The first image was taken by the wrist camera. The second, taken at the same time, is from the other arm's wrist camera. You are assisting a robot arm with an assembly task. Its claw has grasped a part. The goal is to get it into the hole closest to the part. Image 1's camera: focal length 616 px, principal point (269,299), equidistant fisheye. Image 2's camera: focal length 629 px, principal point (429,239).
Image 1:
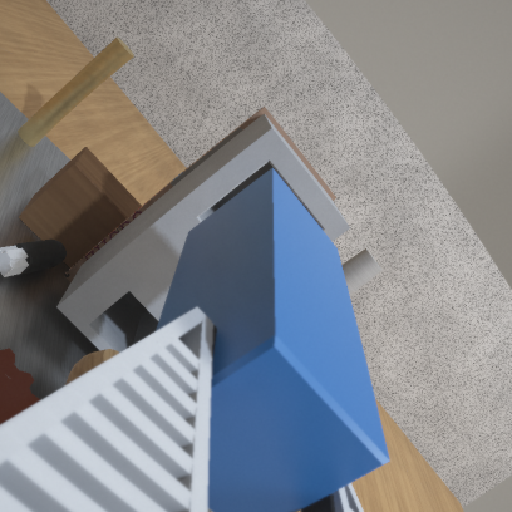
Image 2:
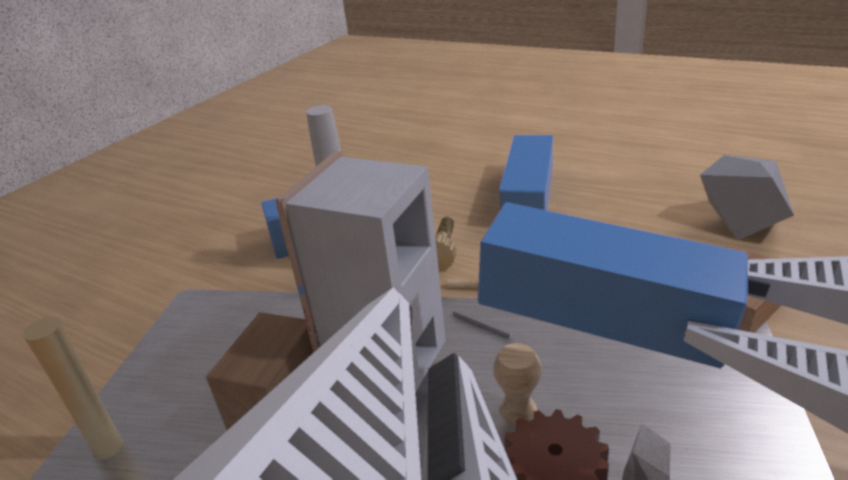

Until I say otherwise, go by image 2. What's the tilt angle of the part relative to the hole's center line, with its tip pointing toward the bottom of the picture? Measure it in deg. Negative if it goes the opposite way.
-4

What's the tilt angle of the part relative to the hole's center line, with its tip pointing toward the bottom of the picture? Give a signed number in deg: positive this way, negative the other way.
-4

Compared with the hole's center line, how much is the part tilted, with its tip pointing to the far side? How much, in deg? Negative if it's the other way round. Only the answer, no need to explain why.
-3

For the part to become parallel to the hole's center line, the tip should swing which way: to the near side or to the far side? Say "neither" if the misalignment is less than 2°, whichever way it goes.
Far side

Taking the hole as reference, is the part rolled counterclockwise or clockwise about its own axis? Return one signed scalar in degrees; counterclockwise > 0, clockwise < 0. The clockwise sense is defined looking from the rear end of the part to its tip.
0

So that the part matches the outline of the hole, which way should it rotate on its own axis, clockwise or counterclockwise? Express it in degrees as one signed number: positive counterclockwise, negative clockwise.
0

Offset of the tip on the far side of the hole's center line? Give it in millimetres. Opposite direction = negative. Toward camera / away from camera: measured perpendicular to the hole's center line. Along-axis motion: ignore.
-7.9

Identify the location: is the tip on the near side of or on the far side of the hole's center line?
Near side
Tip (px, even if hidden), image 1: (263,238)
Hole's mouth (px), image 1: (261,223)
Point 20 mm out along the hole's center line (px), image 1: (264,237)
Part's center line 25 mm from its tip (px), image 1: (262,268)
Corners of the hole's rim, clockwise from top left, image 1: (198,217), (268,162), (322,229), (254,280)
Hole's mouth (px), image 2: (413,236)
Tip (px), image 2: (490,252)
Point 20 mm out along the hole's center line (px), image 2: (448,242)
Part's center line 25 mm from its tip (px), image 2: (540,264)
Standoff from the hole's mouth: 45.4 mm
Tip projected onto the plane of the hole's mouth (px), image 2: (406,238)
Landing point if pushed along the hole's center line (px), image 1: (257,205)

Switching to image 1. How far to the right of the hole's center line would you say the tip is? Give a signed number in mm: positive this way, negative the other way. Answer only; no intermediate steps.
-0.4

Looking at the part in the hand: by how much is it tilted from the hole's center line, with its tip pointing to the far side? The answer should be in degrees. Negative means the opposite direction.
-3
